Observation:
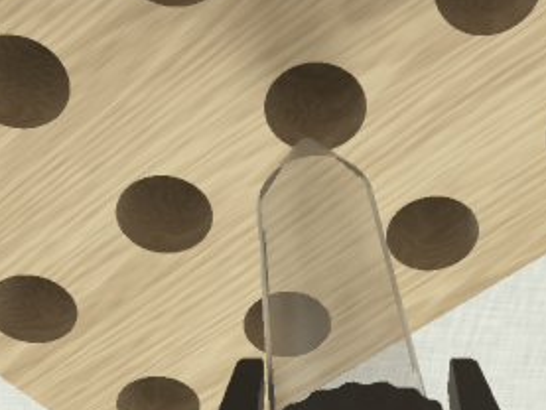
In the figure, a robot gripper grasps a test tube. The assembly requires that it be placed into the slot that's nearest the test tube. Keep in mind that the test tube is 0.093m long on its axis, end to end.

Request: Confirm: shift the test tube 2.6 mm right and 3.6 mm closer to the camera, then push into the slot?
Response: Not yet. That move goes the wrong way. Swing the test tube's rear end 4° left, pivoting on its leading end. Shift the test tube 2.6 mm right and 3.6 mm farther from the camera. Then push it straight in.
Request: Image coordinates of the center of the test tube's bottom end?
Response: [306, 149]
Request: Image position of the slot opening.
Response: [315, 108]
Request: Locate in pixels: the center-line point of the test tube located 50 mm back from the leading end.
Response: [330, 297]
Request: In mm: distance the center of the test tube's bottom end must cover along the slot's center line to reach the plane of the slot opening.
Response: 25.4 mm
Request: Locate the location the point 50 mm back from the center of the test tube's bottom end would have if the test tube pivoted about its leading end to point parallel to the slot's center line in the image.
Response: [313, 298]
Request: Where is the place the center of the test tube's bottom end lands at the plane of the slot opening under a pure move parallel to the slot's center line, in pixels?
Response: [304, 96]
